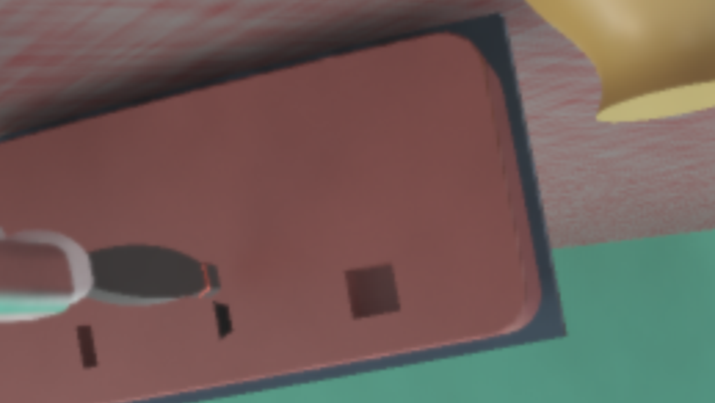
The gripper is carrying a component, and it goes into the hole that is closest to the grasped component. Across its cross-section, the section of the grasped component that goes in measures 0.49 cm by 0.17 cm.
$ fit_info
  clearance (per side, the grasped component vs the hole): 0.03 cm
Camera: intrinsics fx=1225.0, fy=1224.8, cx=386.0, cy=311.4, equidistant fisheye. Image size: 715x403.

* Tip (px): (213, 278)
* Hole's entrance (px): (223, 319)
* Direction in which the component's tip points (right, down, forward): [0.31, -0.01, 0.95]
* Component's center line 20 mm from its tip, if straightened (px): (155, 275)
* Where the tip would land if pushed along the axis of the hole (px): (227, 279)
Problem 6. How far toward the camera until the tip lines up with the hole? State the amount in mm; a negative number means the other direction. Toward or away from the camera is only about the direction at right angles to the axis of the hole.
-0.6
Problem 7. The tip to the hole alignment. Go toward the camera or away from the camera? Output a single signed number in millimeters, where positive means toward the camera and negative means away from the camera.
-0.6
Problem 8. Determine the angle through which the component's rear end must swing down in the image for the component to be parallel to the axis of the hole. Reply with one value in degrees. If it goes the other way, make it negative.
0
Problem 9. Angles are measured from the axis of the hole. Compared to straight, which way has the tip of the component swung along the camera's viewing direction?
Toward the camera
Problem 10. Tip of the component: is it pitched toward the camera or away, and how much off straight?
Toward, 5°
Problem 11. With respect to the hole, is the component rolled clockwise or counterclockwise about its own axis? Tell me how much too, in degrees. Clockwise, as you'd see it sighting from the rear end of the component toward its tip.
2° counterclockwise
